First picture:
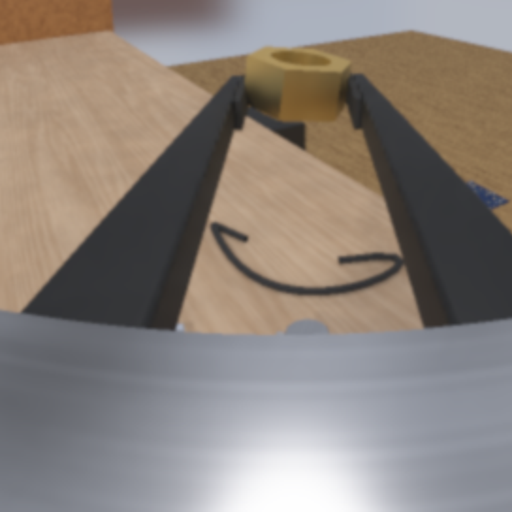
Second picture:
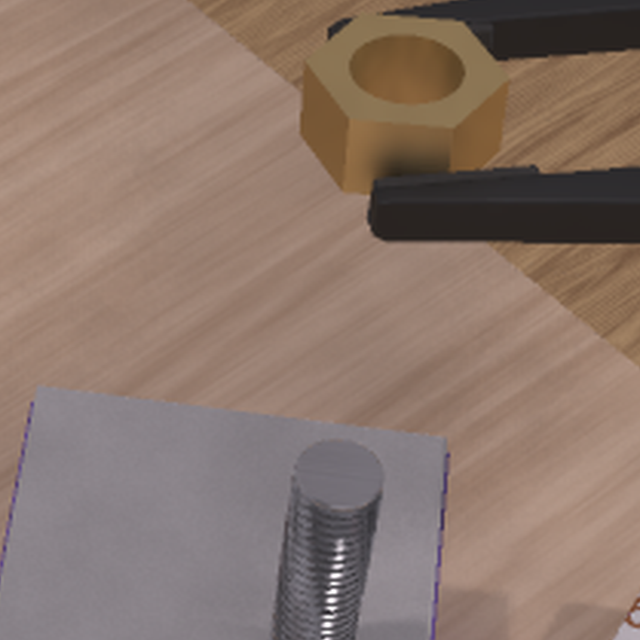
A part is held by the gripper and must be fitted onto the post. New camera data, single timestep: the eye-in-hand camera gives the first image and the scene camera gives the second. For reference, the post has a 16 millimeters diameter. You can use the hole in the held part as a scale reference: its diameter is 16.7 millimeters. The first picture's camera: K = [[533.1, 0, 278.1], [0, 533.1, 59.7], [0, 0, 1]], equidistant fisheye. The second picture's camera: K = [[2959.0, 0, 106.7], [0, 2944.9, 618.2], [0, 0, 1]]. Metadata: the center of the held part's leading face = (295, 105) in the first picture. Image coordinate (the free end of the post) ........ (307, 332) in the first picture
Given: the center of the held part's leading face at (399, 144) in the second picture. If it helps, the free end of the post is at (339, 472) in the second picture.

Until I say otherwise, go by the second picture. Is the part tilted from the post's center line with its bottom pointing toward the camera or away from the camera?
toward
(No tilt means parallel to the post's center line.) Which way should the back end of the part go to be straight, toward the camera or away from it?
Toward the camera, by 7°.
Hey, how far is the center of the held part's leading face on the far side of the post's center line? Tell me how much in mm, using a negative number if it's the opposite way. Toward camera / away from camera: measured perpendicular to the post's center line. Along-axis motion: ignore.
-3.3
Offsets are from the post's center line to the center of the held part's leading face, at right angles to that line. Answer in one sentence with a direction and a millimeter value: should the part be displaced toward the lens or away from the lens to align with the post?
It should be displaced 3.3 mm away from the lens.
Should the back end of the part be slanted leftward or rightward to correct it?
It should be slanted rightward.
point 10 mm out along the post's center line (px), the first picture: (307, 311)
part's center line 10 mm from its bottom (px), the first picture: (299, 71)
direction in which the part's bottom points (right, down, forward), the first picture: [-0.11, 0.97, 0.23]
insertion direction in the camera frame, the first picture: [0.02, 0.97, 0.23]
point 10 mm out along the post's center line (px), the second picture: (345, 435)
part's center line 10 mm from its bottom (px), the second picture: (404, 89)
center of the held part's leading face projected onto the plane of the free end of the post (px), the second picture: (340, 487)
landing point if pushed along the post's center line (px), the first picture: (297, 331)
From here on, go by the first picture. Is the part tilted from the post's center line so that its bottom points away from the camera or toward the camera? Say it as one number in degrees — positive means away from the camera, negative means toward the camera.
-1
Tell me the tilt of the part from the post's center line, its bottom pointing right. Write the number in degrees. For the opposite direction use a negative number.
-8
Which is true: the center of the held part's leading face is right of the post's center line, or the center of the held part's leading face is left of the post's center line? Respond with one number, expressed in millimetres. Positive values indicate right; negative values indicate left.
-3.3
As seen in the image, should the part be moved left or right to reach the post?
Right
